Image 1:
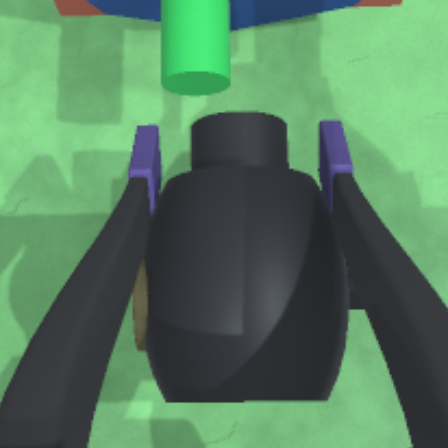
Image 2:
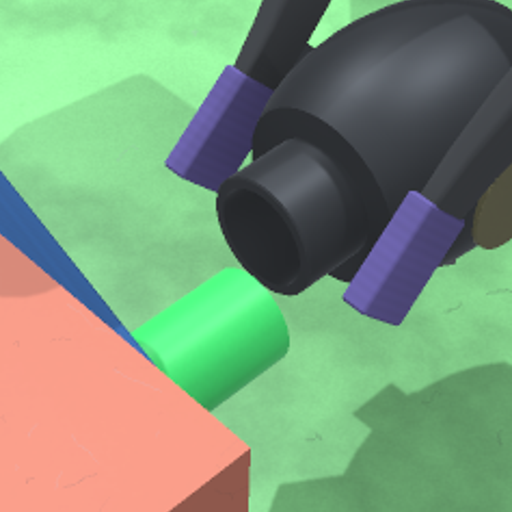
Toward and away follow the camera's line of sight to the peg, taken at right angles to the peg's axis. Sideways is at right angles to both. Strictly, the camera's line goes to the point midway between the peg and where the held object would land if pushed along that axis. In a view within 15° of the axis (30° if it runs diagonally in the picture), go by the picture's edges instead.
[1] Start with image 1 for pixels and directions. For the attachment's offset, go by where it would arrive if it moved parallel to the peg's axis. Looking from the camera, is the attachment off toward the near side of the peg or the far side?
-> Near side
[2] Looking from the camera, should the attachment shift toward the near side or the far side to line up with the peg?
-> Far side
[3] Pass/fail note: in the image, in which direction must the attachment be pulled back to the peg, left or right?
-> Left
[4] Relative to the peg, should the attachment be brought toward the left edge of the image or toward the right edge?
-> It should be brought toward the left edge.
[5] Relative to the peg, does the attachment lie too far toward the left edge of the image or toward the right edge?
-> It lies too far toward the right edge.
